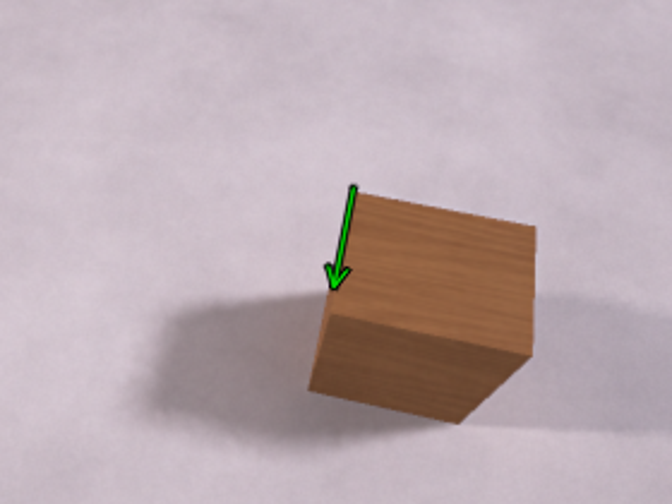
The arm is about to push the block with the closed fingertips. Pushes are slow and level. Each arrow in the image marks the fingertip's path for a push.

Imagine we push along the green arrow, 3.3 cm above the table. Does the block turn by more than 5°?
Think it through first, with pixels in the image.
The push goes from [353, 187] to [334, 286].
In the image, it goes mostly down.
The center of mass is at [410, 317]. Projected to the push's height, it's at [415, 308].
The push's line passes left of the center of mass.
Pushing down, left of the center of mass, turns it counterclockwise.
Answer: Yes
